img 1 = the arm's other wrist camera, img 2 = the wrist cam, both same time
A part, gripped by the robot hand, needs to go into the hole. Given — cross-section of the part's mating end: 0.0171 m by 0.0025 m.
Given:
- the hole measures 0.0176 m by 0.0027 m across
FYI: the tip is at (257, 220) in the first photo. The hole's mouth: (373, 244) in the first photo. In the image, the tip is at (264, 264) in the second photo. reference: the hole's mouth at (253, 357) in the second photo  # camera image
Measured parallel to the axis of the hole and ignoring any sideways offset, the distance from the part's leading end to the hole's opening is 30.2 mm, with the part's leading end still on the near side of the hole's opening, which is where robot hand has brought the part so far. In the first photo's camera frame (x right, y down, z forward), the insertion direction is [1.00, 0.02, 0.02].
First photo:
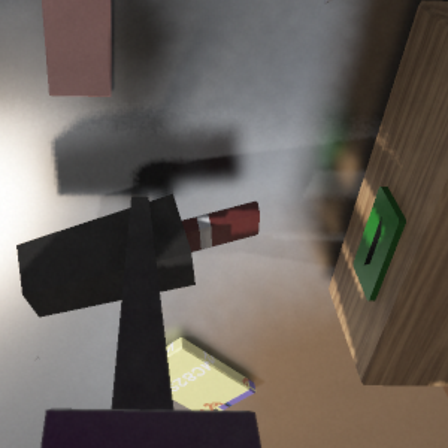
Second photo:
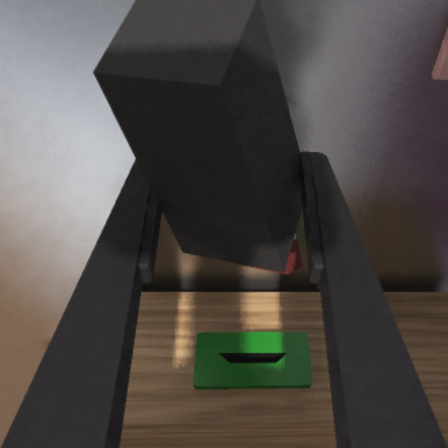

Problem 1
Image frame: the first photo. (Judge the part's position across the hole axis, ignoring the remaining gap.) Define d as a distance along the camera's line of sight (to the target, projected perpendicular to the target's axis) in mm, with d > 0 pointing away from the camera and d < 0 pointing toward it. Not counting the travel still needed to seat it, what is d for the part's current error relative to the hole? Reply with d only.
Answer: 4.7
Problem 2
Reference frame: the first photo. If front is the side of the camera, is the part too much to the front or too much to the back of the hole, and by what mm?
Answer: Too much to the back, 4.7 mm.
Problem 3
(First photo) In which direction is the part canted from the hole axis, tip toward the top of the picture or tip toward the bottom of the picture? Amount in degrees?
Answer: 16° up
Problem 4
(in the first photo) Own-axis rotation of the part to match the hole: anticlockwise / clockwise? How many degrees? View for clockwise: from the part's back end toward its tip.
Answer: 18° anticlockwise
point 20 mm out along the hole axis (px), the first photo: (299, 243)
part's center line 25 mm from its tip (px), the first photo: (170, 243)
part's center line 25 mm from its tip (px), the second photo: (243, 207)
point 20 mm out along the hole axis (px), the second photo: (256, 318)
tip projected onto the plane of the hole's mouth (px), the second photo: (258, 330)
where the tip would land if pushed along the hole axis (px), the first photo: (366, 222)
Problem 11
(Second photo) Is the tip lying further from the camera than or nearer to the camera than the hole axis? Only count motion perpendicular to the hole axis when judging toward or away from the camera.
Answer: further
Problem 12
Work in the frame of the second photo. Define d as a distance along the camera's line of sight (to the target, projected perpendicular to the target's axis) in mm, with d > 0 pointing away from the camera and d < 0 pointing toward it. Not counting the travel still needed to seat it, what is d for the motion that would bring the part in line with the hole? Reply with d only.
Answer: -7.7
